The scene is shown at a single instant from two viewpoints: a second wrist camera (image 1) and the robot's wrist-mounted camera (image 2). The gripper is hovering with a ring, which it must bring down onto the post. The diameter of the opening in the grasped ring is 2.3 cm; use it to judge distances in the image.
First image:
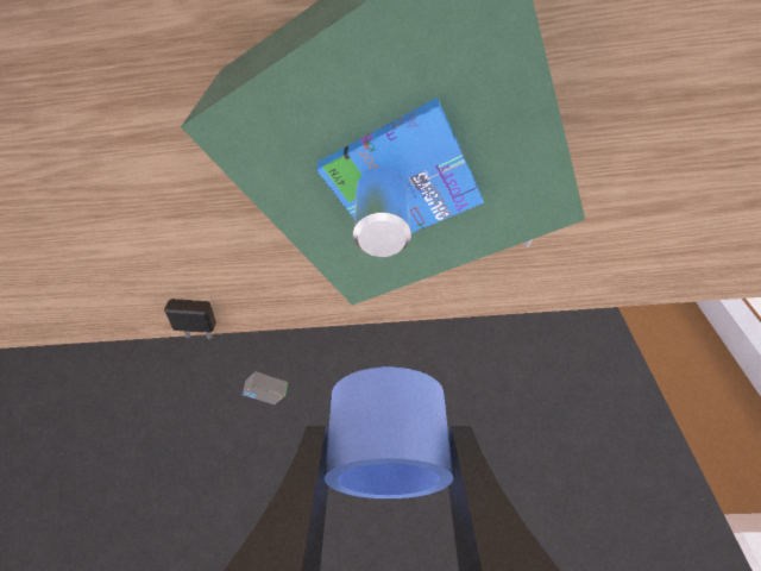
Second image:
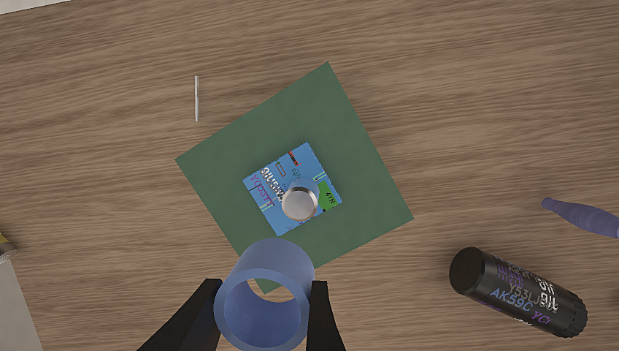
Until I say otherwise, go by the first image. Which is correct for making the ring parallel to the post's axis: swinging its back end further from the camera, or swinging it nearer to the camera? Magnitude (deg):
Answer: 0°
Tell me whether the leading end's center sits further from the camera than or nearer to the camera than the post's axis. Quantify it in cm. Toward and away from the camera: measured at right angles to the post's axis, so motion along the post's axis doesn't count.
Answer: 0.55 cm nearer
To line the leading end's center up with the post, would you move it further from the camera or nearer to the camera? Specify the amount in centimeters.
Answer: 0.55 cm further
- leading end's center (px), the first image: (387, 395)
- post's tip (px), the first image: (382, 239)
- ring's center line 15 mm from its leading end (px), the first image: (388, 453)
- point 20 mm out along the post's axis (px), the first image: (382, 277)
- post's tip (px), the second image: (299, 205)
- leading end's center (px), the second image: (275, 274)
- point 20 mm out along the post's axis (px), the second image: (295, 216)
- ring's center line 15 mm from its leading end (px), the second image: (266, 300)
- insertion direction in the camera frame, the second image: [0.07, -0.19, 0.98]
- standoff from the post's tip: 6.79 cm
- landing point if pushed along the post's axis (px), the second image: (297, 213)
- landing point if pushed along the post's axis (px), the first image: (385, 228)
